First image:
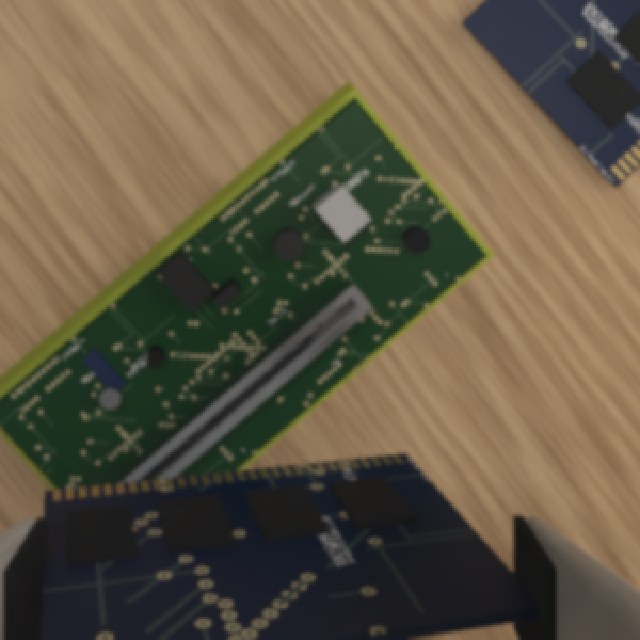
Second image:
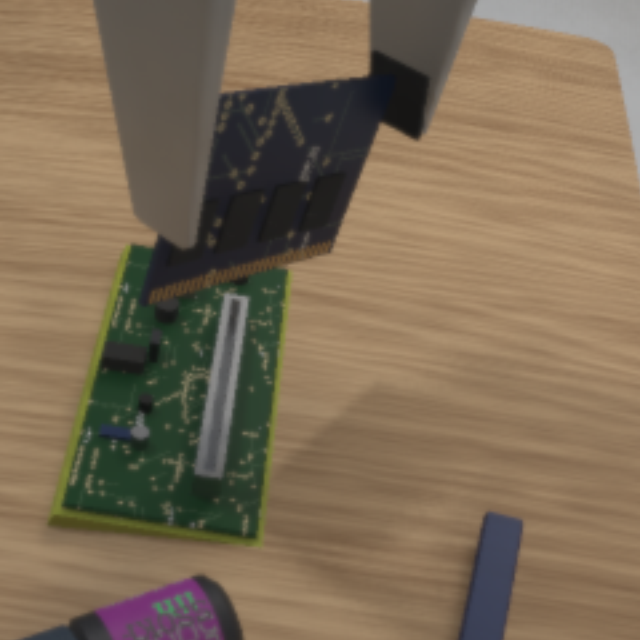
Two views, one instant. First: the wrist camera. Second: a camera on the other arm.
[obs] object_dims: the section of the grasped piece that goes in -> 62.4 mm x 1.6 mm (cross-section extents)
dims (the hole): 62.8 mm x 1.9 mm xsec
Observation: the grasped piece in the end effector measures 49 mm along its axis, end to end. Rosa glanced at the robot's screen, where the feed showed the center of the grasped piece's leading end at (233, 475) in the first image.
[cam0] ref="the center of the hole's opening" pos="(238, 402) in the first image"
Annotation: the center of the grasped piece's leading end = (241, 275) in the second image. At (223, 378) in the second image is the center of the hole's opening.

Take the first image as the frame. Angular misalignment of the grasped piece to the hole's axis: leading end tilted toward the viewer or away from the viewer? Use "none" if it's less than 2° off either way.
none
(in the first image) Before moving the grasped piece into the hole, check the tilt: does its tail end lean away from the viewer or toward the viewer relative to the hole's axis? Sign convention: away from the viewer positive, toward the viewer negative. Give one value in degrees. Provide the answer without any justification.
1
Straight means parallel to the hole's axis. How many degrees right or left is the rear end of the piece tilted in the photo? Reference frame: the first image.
11° right.
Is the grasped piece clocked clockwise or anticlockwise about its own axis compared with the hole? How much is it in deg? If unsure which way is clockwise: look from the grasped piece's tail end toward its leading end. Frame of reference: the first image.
clockwise, 40°
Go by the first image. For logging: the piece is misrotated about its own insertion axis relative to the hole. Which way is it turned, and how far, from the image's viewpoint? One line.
clockwise 40 degrees
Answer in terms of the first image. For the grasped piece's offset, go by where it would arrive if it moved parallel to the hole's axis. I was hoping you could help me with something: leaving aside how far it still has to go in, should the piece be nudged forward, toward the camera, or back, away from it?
forward
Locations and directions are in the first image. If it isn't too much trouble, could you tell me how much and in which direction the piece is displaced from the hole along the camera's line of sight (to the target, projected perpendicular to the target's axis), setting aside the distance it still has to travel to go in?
0.9 mm away from the camera
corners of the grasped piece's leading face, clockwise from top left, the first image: (51, 489), (400, 453), (400, 461), (51, 499)
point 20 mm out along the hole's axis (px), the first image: (239, 440)
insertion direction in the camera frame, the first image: [-0.07, -0.06, 1.00]
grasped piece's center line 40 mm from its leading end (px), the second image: (294, 120)
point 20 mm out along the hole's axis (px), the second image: (234, 315)
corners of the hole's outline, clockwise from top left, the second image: (232, 301), (239, 302), (213, 467), (205, 466)
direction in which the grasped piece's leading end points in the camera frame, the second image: [-0.28, 0.66, 0.69]
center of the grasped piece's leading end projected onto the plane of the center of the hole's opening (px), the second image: (222, 382)
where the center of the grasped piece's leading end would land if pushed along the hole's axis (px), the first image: (233, 406)
